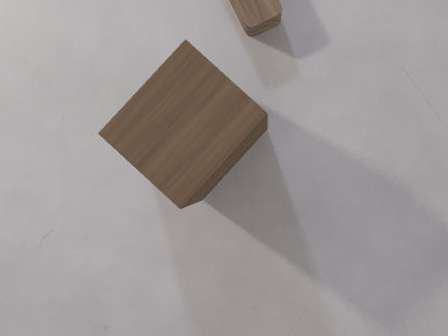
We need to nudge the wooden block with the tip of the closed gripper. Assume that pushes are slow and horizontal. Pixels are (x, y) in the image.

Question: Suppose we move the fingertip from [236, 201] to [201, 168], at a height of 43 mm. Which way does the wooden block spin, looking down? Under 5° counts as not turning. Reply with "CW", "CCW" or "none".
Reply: CW
